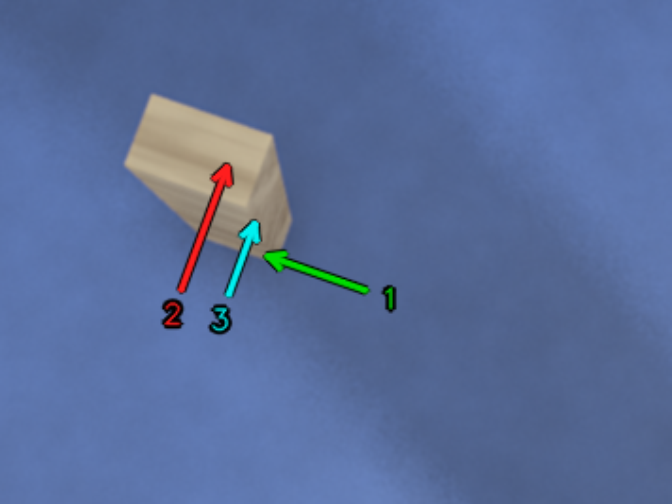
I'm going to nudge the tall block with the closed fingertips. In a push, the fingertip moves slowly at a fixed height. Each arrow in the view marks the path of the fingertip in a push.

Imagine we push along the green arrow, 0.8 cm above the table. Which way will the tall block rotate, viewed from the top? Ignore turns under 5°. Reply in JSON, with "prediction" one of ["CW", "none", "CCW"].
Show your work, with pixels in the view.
The push goes from [365, 290] to [268, 256].
In the view, it goes mostly left.
The center of mass is at [229, 199]. Projected to the push's height, it's at [245, 225].
The push's line passes below the center of mass.
Pushing left, below the center of mass, turns it clockwise.
Answer: {"prediction": "CW"}
